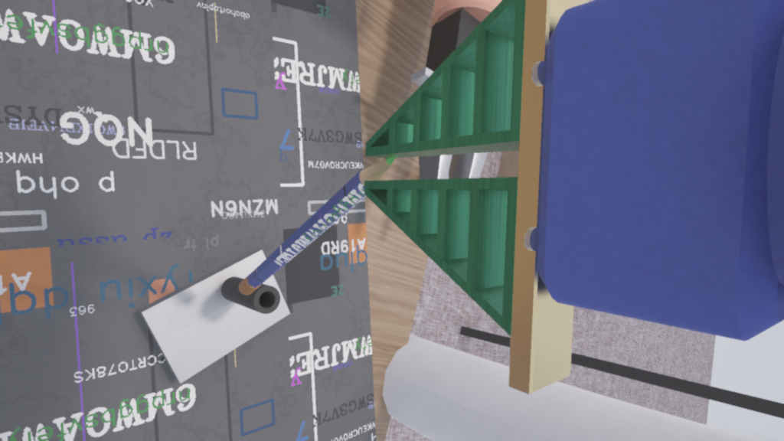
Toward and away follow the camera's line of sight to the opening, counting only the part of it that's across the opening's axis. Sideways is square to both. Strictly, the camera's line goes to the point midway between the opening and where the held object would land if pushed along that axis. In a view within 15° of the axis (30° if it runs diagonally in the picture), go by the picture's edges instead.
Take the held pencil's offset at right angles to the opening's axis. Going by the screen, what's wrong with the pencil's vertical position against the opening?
It's high
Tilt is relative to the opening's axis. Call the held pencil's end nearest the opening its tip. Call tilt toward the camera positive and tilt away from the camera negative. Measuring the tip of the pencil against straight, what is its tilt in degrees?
-11°
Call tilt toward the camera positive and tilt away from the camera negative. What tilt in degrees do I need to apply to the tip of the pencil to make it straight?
+11°
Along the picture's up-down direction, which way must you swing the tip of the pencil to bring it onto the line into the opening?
Upward
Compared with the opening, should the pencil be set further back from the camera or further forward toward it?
Further back
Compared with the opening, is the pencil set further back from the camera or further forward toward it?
Further forward
